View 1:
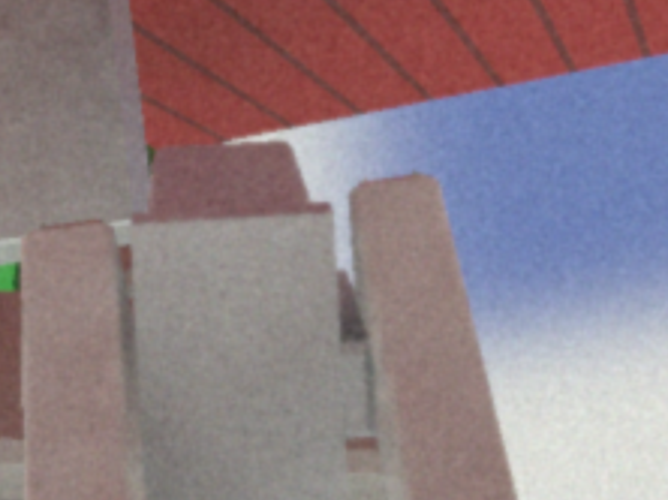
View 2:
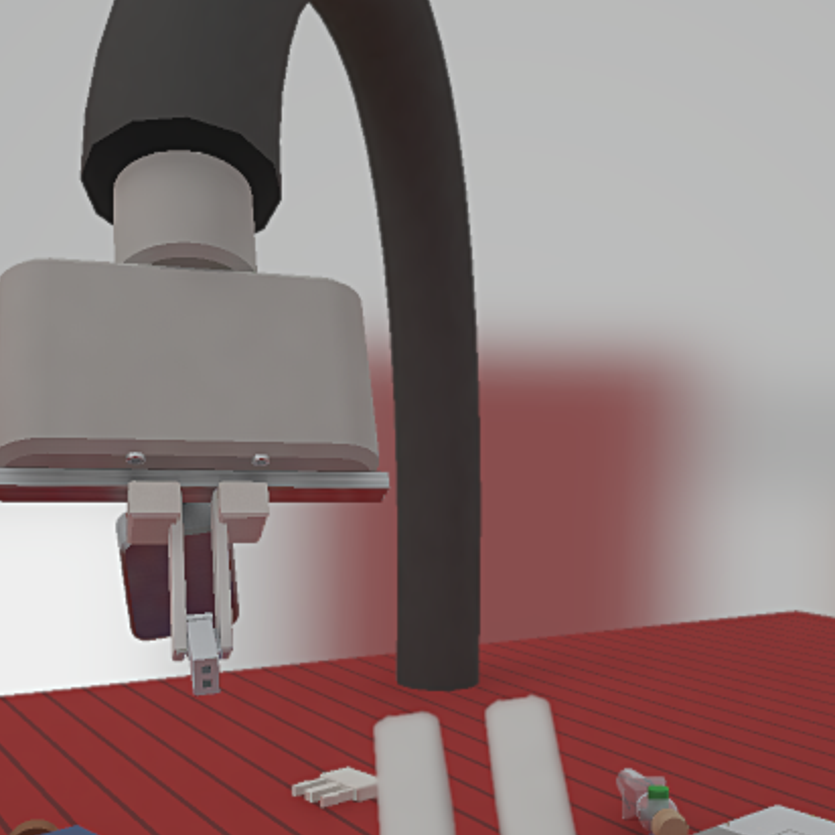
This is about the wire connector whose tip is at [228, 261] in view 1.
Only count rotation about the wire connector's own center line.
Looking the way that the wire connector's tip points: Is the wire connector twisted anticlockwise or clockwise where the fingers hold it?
clockwise
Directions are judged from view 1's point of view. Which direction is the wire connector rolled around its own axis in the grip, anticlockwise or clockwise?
clockwise
